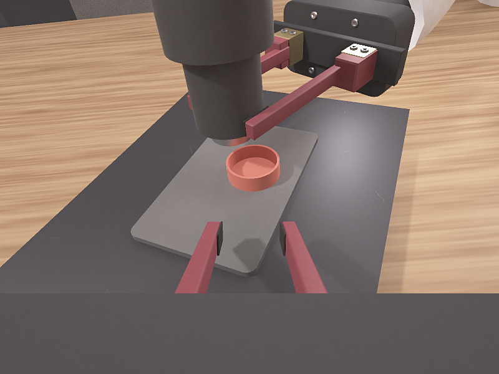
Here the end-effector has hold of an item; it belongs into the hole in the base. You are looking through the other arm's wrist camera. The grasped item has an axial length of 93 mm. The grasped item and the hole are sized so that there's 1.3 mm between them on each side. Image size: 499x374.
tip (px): [232, 134]
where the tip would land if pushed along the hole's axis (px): [234, 148]
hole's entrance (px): [252, 160]
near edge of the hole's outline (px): [255, 176]
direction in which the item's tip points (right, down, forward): [0.09, 0.74, 0.67]
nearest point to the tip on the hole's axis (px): [251, 145]
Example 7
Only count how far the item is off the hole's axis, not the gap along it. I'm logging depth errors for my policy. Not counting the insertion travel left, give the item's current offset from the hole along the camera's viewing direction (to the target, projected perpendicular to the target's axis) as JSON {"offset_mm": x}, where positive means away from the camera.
{"offset_mm": 14.4}
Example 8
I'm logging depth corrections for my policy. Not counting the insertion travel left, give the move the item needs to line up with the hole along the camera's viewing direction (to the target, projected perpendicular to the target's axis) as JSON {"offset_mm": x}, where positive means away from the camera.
{"offset_mm": -14.4}
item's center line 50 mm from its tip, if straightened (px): [221, 55]
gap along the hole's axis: 0.0116 m
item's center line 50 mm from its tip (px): [220, 54]
